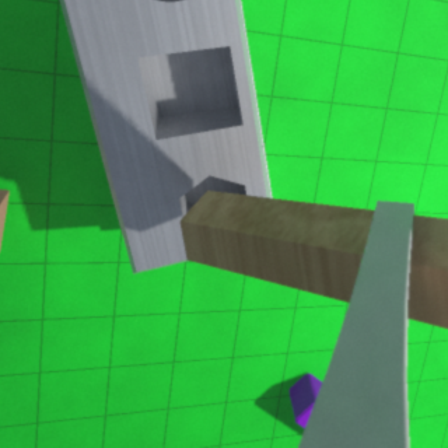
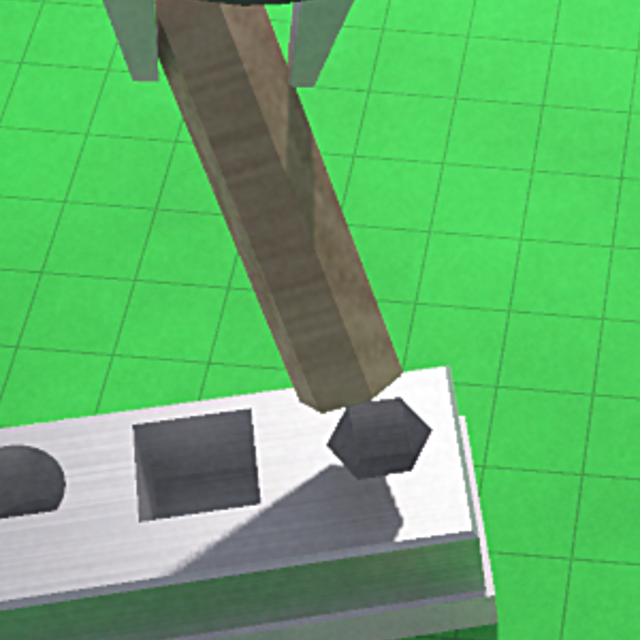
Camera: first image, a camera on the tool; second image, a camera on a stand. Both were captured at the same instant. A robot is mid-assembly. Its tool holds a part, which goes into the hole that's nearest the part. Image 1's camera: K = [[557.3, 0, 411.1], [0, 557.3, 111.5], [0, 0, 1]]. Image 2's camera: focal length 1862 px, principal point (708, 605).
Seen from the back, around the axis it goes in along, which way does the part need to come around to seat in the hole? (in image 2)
Counterclockwise

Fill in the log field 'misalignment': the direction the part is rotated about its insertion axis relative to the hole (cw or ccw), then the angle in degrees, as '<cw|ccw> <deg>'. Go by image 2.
cw 4

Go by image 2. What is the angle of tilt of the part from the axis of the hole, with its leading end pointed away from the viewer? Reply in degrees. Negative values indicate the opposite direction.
-34

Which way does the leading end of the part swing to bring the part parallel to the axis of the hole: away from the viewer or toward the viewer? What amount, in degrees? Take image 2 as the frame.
away, 34 deg

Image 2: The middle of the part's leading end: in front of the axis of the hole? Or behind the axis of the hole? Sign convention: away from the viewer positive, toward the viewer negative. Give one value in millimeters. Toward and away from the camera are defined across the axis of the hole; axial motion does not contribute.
-0.8
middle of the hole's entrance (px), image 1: (215, 207)
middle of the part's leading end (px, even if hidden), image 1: (213, 228)
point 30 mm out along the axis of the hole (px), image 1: (220, 252)
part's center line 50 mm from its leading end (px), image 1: (320, 248)
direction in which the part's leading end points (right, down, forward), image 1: [-0.79, 0.02, 0.62]
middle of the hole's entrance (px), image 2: (379, 437)
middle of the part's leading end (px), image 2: (352, 390)
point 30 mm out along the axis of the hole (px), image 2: (363, 360)
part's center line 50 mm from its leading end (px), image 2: (270, 182)
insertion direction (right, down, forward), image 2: [-0.04, 0.50, 0.87]
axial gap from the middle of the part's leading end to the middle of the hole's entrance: 21.1 mm
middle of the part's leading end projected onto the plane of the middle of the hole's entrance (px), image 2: (364, 443)
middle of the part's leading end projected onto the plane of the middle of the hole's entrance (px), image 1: (210, 199)
